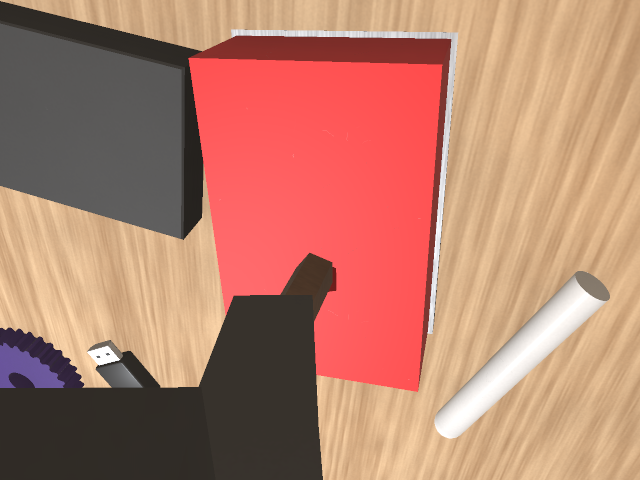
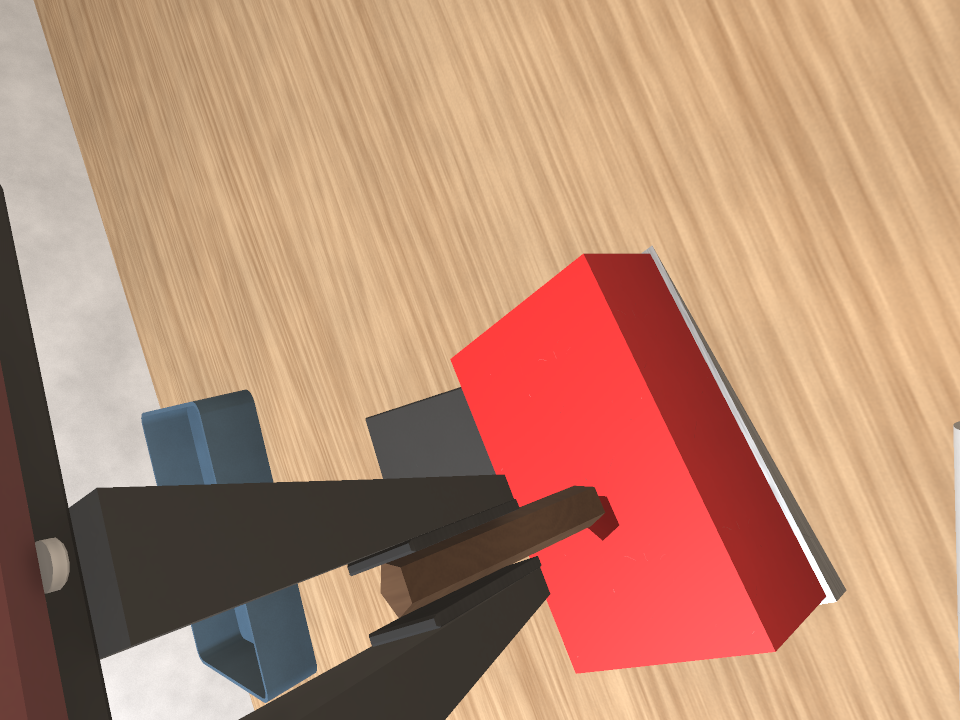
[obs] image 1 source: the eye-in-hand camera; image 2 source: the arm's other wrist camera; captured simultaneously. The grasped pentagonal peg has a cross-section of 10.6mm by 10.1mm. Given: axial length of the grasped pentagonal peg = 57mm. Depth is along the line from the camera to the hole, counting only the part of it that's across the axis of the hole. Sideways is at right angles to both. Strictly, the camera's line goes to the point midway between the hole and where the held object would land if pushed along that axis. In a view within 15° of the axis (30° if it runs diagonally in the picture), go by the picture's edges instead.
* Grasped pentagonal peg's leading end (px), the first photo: (316, 270)
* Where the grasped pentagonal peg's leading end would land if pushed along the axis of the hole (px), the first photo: (318, 265)
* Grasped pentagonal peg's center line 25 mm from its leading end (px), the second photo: (516, 535)
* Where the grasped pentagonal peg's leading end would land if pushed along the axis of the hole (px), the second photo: (592, 501)

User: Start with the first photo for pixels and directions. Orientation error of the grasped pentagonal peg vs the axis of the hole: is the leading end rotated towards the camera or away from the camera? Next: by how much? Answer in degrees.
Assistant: 0°

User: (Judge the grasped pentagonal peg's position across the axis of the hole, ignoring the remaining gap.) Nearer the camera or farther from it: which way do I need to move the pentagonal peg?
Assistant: Farther from it.

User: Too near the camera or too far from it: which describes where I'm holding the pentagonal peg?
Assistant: Too near the camera.

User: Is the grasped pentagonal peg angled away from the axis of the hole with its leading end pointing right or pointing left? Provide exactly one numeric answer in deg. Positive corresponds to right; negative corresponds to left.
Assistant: 1
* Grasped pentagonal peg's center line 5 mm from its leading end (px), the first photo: (310, 280)
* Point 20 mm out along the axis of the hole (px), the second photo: (545, 541)
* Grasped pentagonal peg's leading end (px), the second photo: (586, 504)
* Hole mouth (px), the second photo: (598, 515)
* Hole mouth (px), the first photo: (318, 277)

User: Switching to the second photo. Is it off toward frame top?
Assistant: Yes

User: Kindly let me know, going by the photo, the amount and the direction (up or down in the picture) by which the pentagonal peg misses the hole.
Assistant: Up, 3.7 mm
